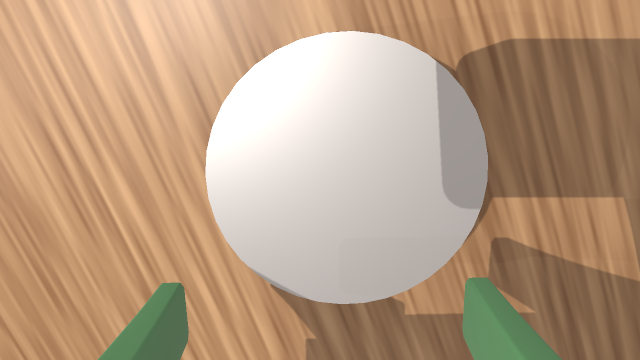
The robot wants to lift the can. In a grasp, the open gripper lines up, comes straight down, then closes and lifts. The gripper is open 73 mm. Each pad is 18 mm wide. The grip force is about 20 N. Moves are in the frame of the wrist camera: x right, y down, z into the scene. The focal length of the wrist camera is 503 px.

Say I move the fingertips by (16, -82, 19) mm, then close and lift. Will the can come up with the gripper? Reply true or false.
false
